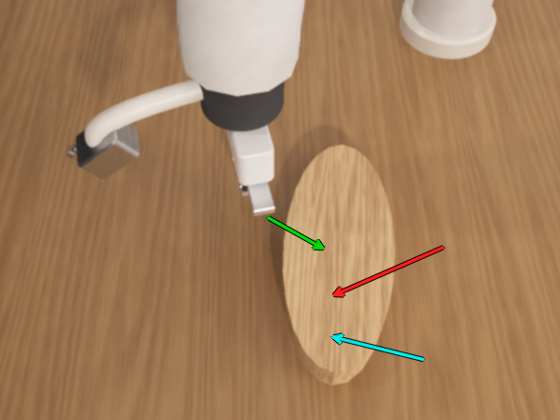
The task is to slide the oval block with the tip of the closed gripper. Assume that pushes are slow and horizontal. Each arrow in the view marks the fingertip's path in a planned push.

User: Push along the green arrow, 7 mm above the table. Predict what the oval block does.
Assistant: It slides along with almost no turn.
